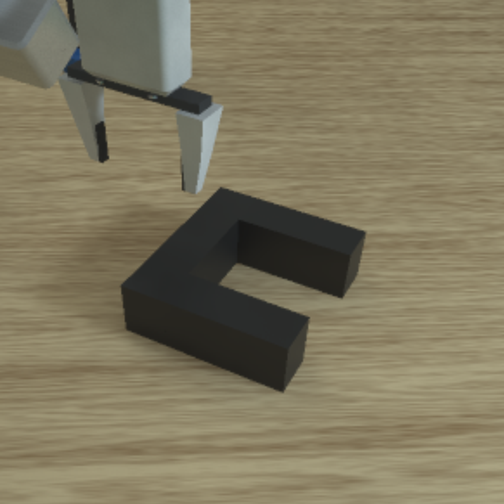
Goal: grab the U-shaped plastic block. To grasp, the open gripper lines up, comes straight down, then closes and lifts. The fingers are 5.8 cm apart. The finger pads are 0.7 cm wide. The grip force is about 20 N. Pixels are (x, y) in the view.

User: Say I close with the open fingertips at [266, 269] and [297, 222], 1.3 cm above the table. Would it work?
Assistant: Yes.
